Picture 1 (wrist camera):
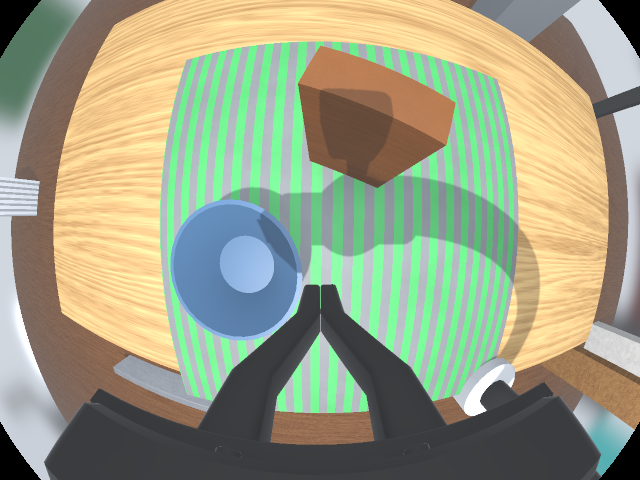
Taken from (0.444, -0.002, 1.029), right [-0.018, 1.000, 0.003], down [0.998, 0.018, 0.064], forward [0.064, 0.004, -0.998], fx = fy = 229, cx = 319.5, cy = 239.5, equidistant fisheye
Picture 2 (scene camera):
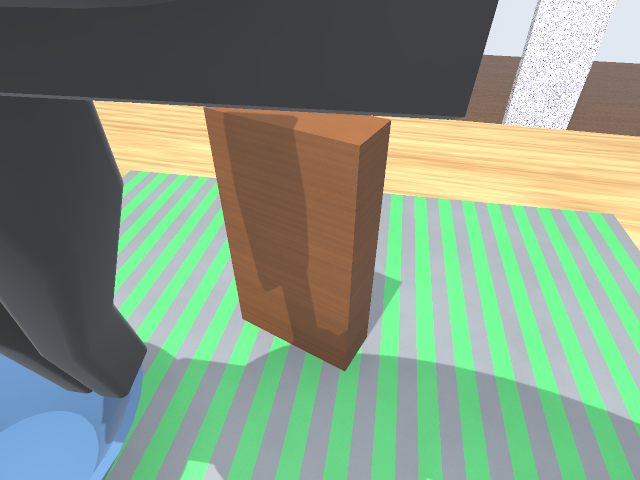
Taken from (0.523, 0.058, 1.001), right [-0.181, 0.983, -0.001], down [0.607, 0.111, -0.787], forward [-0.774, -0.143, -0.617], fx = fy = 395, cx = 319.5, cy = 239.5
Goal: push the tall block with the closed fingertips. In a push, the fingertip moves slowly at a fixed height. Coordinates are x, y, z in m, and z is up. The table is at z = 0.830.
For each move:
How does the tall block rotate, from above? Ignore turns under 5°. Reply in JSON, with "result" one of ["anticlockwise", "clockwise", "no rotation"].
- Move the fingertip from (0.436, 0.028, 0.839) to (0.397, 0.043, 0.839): {"result": "anticlockwise"}
